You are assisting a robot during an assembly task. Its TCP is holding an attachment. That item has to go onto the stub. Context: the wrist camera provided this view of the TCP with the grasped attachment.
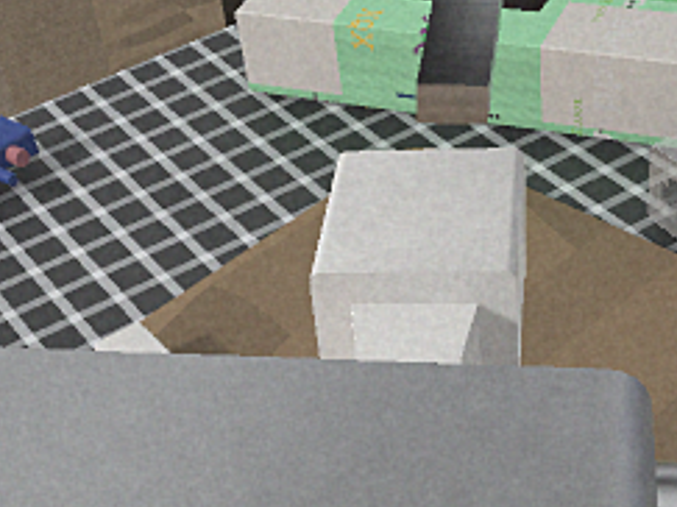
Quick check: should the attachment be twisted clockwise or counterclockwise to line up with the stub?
clockwise
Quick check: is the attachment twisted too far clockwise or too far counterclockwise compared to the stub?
counterclockwise
